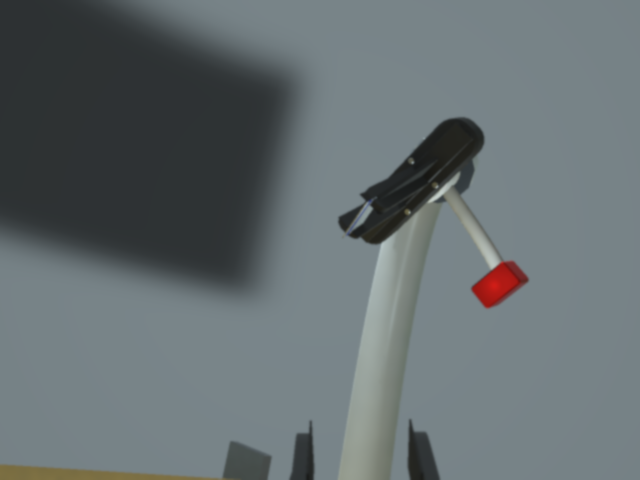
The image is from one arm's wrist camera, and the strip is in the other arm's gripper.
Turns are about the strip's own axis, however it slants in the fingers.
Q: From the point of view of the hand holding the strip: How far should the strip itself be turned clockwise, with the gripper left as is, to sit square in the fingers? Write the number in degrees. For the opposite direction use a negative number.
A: -8.7
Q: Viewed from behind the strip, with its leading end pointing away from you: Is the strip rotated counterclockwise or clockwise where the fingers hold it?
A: Clockwise
